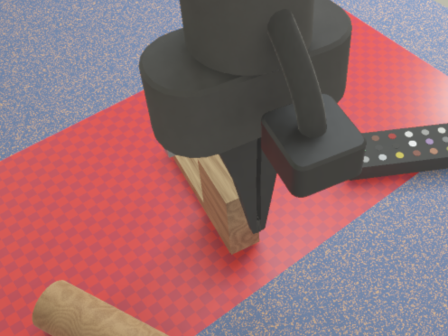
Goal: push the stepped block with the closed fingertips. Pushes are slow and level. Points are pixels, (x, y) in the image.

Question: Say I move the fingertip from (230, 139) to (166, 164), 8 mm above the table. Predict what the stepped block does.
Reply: It slides, and turns counterclockwise by about 25° (seen from above).

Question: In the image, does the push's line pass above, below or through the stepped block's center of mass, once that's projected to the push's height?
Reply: Above it
